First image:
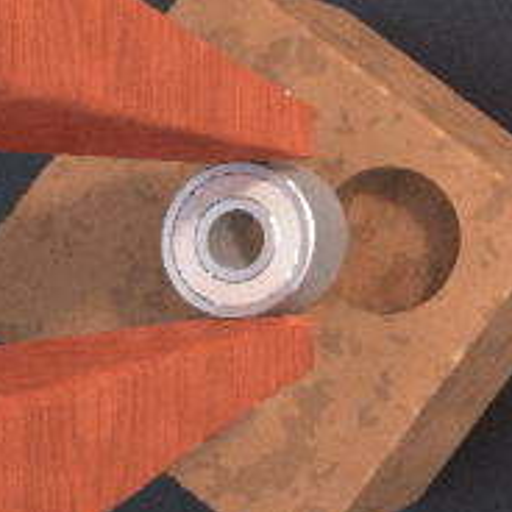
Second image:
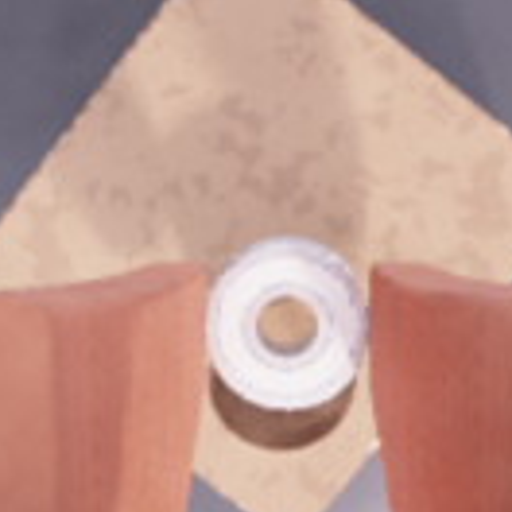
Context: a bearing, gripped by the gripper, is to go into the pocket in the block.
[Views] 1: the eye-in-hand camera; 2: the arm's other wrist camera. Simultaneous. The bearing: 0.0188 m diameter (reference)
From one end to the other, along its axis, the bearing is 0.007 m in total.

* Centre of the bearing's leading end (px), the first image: (274,238)
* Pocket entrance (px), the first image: (387,239)
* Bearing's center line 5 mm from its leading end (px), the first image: (246,239)
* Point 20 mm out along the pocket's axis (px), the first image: (297,243)
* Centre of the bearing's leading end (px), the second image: (287,314)
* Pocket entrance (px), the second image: (281,379)
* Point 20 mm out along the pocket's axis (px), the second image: (280,438)
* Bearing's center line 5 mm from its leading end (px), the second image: (287,323)
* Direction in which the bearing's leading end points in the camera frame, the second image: [0.00, -0.05, 1.00]
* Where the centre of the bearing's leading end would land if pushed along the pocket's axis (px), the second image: (286,300)
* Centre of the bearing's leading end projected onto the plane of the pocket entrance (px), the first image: (308,237)
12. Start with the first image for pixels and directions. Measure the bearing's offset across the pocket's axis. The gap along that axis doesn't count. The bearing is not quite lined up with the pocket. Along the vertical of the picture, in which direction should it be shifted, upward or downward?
Downward
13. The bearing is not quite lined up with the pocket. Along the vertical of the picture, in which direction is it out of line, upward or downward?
Upward
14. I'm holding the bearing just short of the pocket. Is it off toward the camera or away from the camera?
It's off away from the camera.
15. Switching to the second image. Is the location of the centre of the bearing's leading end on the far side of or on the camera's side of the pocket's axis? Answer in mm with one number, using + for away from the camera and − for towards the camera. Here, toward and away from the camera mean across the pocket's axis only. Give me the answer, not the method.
-10.4
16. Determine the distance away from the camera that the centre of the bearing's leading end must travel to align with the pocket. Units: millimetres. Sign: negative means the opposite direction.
10.4
